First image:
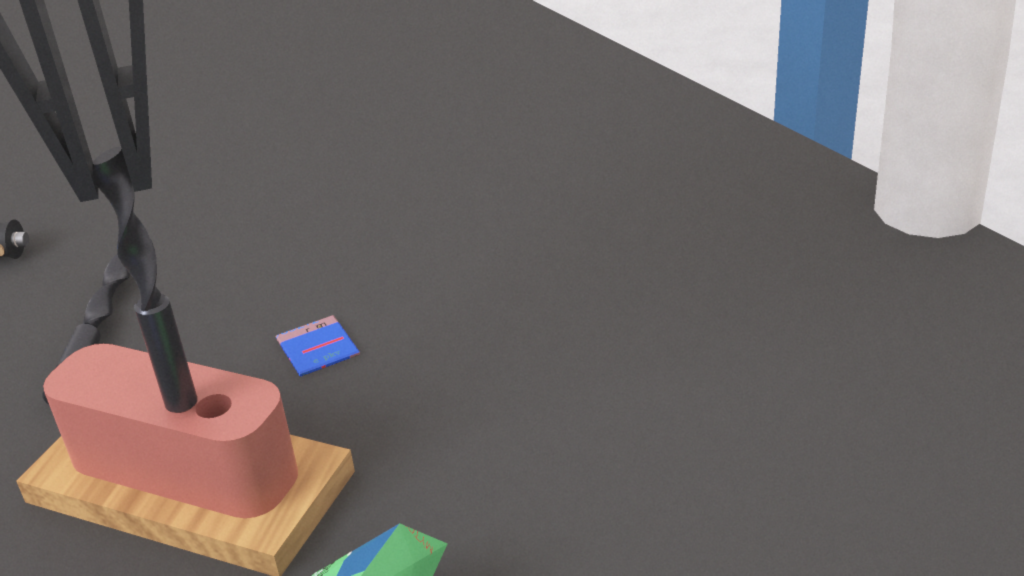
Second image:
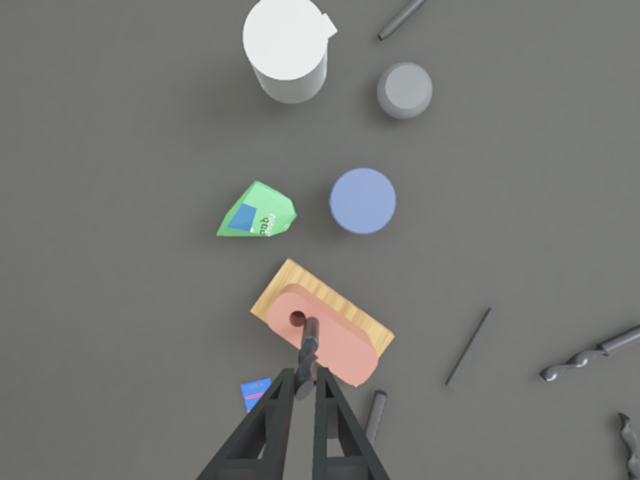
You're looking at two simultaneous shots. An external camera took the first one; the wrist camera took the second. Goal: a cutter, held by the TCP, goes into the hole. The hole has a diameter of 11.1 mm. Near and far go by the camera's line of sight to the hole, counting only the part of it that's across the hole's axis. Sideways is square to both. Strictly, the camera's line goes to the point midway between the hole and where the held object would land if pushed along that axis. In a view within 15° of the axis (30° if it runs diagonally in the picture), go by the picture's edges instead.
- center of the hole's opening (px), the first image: (213, 406)
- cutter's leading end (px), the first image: (181, 404)
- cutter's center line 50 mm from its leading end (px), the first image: (141, 270)
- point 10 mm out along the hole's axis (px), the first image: (206, 380)
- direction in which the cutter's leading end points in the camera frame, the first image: [0.07, 0.81, 0.58]
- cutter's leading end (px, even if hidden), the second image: (311, 323)
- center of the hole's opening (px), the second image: (297, 318)
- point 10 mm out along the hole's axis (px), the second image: (296, 323)
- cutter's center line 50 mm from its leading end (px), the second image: (308, 353)
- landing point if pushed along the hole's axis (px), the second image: (311, 323)
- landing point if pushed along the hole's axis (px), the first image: (182, 406)
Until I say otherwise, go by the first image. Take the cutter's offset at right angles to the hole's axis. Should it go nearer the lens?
Yes
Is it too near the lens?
No
